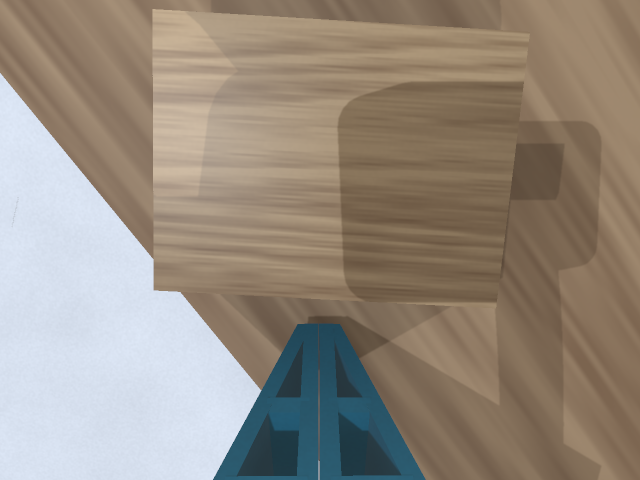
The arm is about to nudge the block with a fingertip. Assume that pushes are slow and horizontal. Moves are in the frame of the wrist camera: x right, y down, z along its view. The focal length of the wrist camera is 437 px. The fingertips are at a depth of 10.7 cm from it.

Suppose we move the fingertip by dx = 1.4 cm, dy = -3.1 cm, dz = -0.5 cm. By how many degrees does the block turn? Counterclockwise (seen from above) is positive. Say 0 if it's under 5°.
21
